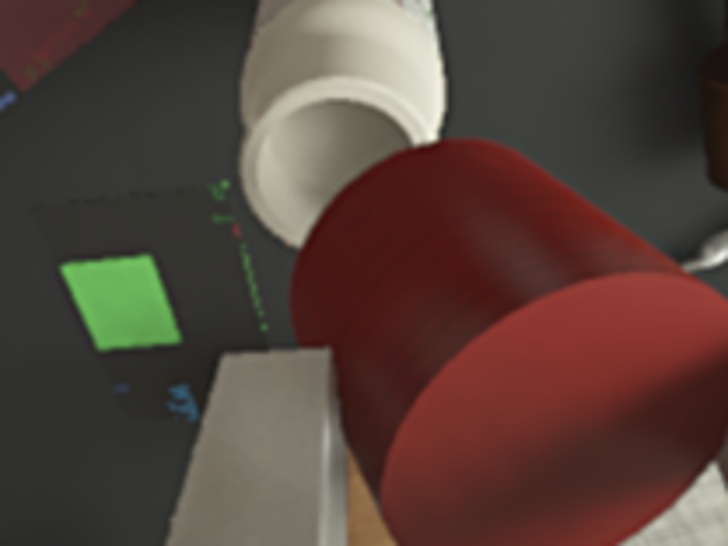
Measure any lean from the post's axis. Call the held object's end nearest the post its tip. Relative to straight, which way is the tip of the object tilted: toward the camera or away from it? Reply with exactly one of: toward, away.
away

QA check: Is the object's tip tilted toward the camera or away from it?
The tip is tilted 7° away from the camera.

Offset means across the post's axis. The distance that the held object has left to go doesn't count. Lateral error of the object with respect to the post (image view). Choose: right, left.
Right

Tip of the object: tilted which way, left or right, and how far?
19° to the left

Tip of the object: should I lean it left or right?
Right.

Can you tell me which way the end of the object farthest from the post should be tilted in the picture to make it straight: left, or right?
Left
